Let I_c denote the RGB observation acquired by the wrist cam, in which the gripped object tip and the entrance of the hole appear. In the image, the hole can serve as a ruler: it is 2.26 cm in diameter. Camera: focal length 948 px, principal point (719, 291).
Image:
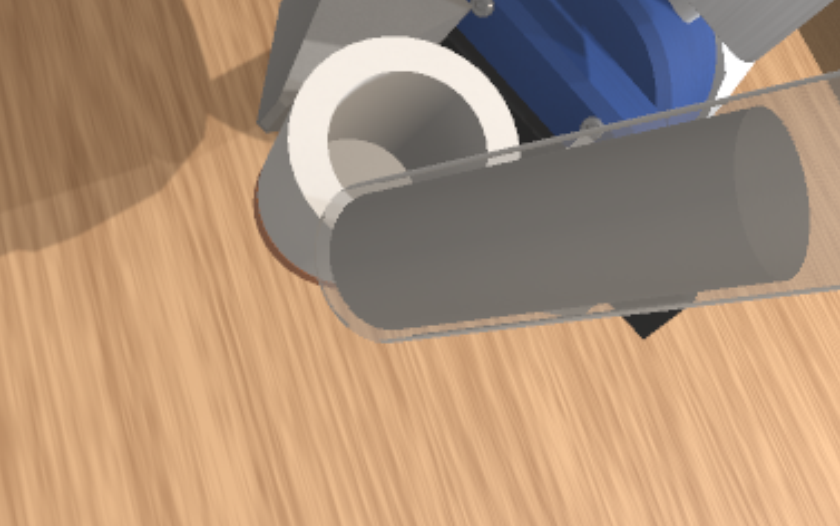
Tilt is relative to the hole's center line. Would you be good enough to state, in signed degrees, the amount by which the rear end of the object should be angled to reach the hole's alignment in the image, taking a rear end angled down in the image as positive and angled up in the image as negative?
+4°

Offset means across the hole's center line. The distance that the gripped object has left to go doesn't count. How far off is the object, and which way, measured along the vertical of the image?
17.6 mm toward the bottom

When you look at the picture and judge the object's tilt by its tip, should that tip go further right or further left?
The tip should go further right.

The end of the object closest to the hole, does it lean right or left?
It leans left.

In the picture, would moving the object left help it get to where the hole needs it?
No
